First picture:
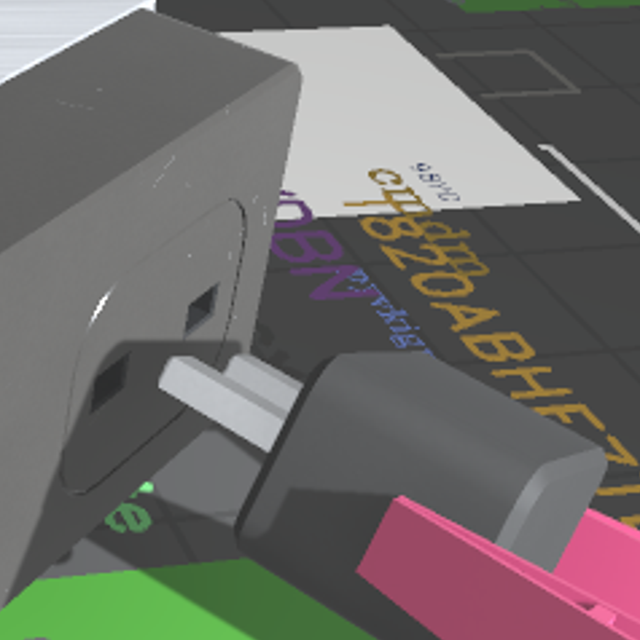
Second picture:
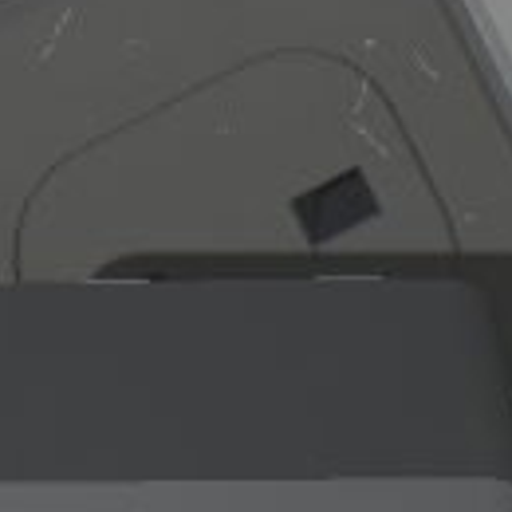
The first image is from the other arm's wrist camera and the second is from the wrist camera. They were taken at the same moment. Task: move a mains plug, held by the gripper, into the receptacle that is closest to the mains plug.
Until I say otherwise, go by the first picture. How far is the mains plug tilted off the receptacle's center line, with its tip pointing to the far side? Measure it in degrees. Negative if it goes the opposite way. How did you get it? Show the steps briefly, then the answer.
If it were straight, the mains plug would be seen about 70° from end-on
It's seen about 73° from end-on
Its tail end leans 73 - 70 = 3° to the far side, so its tip points to the near side
Final answer: -3
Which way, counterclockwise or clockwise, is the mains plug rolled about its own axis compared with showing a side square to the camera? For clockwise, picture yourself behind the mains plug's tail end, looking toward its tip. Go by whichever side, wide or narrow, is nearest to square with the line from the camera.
Counterclockwise
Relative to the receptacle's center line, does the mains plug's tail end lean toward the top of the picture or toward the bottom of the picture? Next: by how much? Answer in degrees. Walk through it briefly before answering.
Tip at [203, 368]
30 mm back along its center line: [427, 497]
If it were straight, that would be at [433, 478]
The difference has a component of 19.7 px toward the bottom of the picture
At about 8.71 px/mm, that's 19.7 / 8.71 = 2.3 mm
Its tail end leans asin(2.3 / 30) = 4° that way, so its tip points toward the top of the picture
Final answer: 4 degrees down
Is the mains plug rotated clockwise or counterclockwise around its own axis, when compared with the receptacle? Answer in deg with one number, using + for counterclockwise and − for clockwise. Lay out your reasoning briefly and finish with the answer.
Across its tip, its midline runs from [196, 382] to [210, 353]
Matched to the receptacle, that would run from [199, 380] to [207, 355]
So it's rolled about 27° clockwise
Final answer: -27
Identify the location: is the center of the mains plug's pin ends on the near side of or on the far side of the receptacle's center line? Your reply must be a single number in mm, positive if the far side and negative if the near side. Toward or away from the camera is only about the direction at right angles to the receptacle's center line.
-0.2
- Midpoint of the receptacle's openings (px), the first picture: [157, 345]
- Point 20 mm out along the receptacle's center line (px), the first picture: [301, 414]
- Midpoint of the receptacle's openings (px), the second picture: [237, 260]
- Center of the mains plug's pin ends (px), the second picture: [232, 296]
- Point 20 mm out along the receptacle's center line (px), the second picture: [227, 376]
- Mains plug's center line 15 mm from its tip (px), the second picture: [230, 402]
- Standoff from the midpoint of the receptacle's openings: 6.7 mm
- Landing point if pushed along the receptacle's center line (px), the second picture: [235, 261]
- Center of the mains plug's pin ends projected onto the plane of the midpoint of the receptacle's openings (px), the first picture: [156, 345]
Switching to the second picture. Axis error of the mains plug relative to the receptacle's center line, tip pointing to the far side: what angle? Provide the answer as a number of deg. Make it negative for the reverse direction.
-5
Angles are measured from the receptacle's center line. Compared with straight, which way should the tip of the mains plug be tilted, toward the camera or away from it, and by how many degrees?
Away from the camera, 5°
